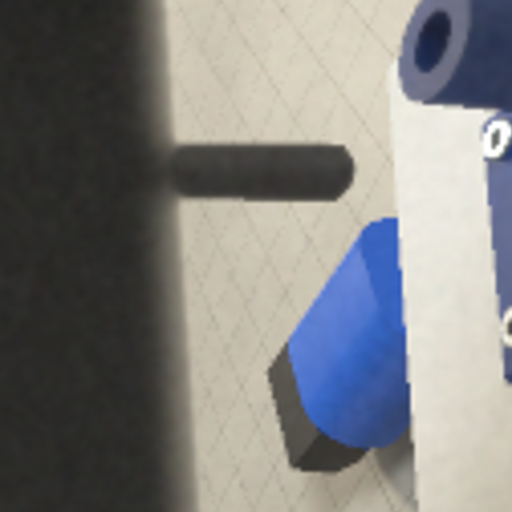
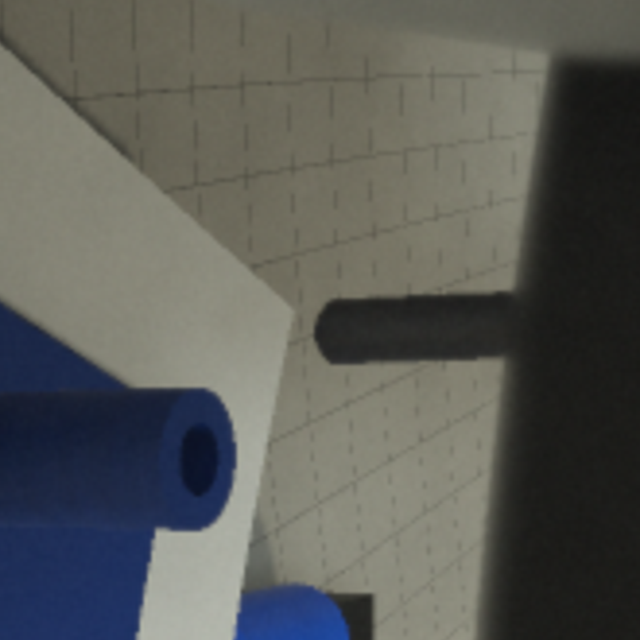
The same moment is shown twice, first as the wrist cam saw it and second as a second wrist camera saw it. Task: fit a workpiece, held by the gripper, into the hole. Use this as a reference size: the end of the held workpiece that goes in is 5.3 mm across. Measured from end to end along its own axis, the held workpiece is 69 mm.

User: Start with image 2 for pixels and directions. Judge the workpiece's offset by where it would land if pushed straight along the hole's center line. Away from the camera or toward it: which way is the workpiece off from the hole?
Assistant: away

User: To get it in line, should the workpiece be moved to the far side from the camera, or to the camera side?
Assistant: To the camera side, 8.1 mm.

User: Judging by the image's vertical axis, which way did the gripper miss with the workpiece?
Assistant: Up

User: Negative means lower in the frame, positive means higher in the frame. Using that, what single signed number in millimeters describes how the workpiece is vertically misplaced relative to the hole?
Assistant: +9.8 mm

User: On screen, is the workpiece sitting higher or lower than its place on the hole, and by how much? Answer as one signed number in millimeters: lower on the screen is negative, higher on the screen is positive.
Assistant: +9.8 mm

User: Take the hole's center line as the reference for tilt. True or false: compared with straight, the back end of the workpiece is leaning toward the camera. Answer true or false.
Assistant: false
